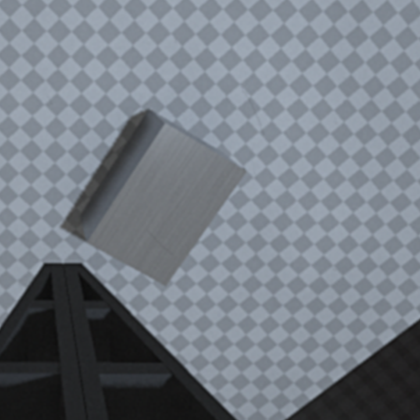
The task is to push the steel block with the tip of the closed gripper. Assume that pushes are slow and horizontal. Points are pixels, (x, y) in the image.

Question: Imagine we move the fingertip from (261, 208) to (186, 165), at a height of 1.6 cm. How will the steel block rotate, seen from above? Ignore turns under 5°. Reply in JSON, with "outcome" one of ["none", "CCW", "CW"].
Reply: {"outcome": "CCW"}
